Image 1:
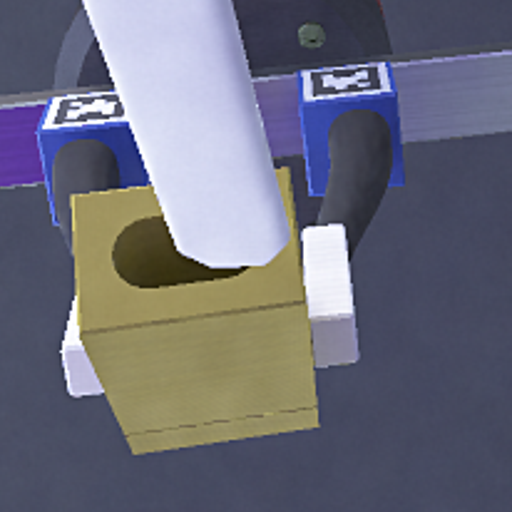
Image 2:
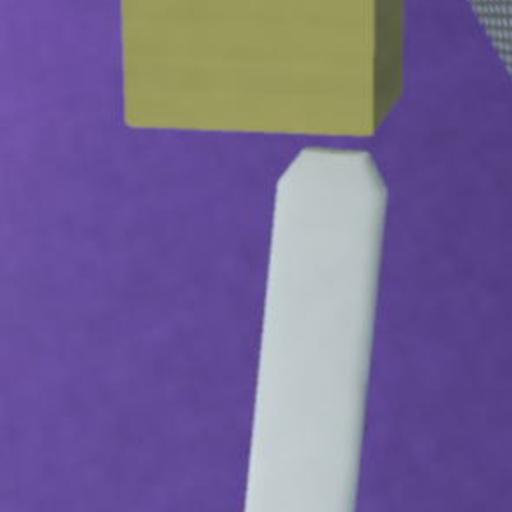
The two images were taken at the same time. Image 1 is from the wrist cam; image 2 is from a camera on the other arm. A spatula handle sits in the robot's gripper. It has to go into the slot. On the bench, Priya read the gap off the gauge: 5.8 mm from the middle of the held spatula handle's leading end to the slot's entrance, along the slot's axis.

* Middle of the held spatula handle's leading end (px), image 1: (238,256)
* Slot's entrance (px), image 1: (186,247)
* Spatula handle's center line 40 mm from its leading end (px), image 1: (165,24)
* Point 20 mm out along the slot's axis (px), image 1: (165,166)
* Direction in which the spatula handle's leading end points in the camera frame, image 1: [0.06, 0.59, 0.81]
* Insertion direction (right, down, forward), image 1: [-0.03, 0.50, 0.87]
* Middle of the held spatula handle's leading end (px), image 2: (336,151)
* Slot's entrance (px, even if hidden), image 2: (274,110)
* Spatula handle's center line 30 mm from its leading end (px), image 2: (310,408)
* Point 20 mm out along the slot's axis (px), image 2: (275,283)
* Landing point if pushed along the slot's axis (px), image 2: (336,102)
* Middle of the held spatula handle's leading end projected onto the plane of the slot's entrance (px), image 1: (242,277)

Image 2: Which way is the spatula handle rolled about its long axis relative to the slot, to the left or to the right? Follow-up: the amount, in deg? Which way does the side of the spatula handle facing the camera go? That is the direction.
Right, 8°

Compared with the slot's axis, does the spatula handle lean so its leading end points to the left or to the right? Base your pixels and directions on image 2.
Right

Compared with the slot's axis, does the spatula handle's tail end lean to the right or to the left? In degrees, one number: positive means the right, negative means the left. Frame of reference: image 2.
-6

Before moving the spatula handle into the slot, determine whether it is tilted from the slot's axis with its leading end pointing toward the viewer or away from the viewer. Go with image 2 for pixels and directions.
Away

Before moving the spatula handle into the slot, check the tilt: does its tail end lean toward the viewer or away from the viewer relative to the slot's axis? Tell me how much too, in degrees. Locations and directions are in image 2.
Toward, 6°

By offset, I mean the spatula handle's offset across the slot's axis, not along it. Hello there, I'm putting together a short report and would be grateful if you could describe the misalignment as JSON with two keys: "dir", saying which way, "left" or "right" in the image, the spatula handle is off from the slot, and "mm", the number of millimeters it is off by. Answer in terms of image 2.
{"dir": "right", "mm": 6.8}

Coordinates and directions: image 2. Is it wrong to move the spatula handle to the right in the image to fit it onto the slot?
Yes

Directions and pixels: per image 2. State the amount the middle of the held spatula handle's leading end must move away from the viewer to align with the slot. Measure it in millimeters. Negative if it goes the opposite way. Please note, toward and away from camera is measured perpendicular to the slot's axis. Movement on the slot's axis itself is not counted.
-2.9

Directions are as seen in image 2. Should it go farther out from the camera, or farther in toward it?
Farther in toward the camera, 2.9 mm.

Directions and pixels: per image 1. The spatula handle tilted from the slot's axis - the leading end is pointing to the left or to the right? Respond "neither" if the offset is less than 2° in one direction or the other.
Right

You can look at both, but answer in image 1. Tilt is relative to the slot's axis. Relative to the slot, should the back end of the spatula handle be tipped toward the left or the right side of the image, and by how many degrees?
Toward the right side, 3 degrees
